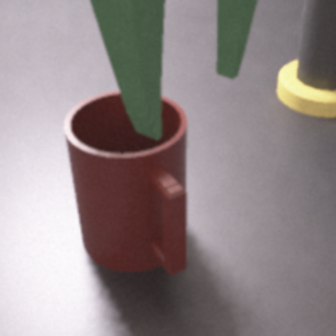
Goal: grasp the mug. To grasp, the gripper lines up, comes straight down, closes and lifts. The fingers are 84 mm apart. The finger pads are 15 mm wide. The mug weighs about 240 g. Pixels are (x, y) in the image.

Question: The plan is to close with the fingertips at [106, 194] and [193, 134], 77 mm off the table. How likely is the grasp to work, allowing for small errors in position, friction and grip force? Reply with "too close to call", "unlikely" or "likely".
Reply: likely
